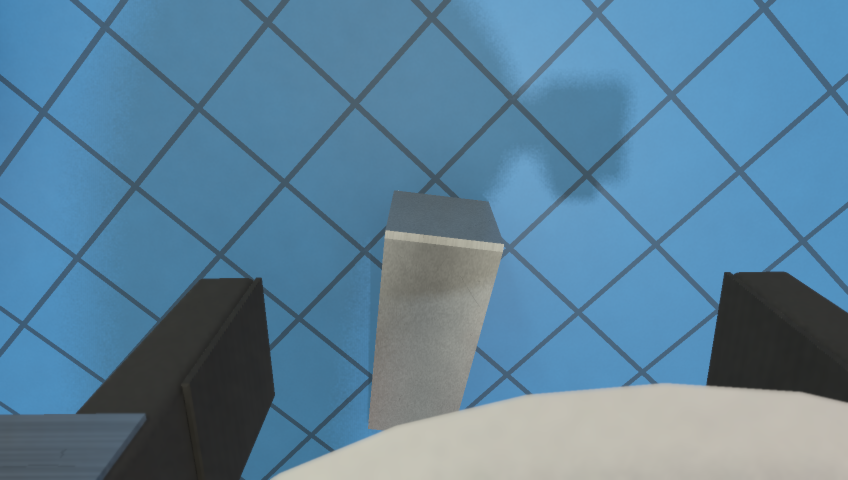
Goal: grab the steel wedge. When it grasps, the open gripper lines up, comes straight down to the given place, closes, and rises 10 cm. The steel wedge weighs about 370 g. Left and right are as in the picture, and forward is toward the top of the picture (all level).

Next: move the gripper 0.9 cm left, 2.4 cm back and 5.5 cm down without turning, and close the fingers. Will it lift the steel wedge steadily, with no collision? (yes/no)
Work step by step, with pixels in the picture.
Open fingertips: [294, 319] and [573, 316]
Their height above the table: 2.5 cm
Way in: clear.
The fingers overlap it by 0.7 cm from their tips.
Width at the pads: 2.9 cm
Once gripped, the pads press on it about 10° from head-on.
Weight: about 370 g
Center of mass: [429, 304], 0.7 cm horizontally from the middle of where it's gripped
The pads can hold that.
Answer: yes
